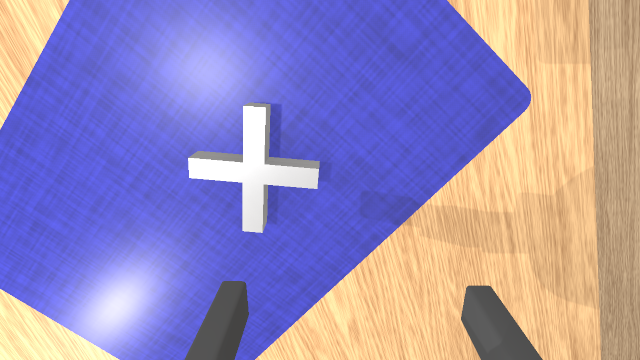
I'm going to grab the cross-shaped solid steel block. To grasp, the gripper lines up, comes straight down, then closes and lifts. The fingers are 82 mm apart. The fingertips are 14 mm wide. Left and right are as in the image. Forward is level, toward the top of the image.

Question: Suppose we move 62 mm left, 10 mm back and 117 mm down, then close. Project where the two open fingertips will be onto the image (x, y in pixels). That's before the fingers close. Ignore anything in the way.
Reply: (201, 201) and (313, 202)

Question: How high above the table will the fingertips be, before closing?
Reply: 6 mm

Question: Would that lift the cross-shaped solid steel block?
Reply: Yes.
